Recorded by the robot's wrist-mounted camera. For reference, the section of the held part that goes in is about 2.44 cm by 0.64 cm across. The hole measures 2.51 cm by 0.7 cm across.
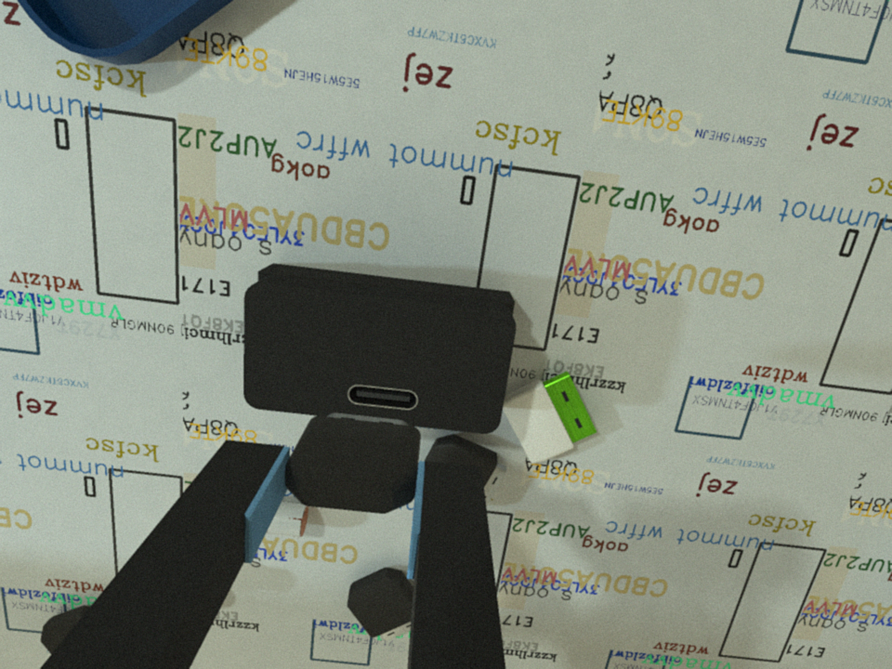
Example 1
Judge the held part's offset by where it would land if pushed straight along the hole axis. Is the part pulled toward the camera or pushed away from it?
pulled

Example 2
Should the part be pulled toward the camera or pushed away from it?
pushed
